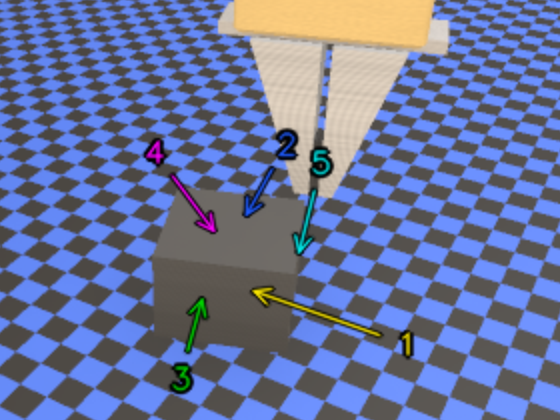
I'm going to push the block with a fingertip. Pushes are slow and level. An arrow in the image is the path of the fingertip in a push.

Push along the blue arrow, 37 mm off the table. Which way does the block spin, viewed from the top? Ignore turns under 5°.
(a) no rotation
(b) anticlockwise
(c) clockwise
a

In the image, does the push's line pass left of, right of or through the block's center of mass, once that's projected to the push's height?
Through it
